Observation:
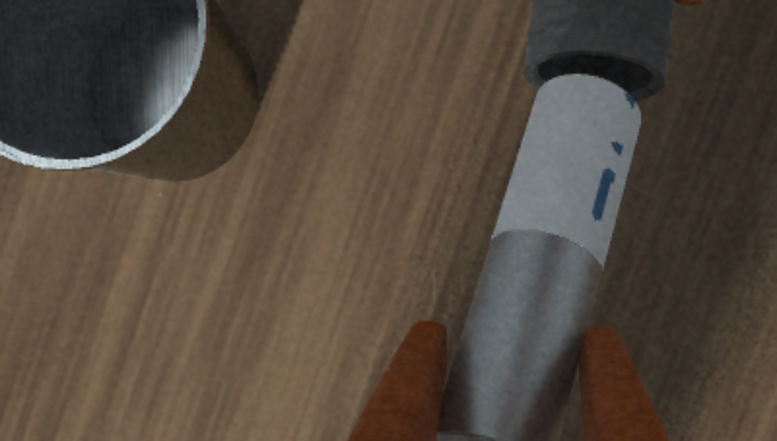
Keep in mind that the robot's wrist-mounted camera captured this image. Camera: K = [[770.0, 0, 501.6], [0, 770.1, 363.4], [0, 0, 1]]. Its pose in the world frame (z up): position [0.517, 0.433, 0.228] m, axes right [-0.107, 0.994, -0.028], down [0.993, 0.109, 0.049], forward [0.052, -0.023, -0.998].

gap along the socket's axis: 7.8 mm

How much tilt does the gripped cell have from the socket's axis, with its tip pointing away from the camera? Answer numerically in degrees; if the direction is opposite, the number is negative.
18.9

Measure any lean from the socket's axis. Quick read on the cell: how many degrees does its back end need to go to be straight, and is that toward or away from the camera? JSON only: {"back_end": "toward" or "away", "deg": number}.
{"back_end": "away", "deg": 18.9}
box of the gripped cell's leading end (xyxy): [536, 72, 641, 144]
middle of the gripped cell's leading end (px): (588, 110)
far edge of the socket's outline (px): (591, 98)

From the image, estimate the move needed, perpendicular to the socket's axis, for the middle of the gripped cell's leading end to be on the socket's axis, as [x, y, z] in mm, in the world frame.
[0.2, 0.8, -4.9]

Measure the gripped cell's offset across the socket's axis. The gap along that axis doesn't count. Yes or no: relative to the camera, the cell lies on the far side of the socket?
No

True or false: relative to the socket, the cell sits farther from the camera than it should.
False

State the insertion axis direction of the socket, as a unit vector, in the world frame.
[-1.00, 0.00, -0.04]
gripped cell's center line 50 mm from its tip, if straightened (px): (560, 366)
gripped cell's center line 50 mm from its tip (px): (521, 344)

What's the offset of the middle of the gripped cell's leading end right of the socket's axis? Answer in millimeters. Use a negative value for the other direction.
-0.5
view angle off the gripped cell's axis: 53.6°

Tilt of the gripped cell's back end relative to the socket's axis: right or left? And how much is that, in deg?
left, 8.2°
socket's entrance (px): (594, 79)
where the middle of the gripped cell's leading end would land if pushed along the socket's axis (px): (592, 70)

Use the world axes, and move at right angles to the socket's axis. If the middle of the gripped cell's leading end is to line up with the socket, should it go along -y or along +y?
+y

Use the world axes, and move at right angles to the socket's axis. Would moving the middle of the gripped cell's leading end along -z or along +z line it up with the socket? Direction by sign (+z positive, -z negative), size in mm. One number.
-4.9
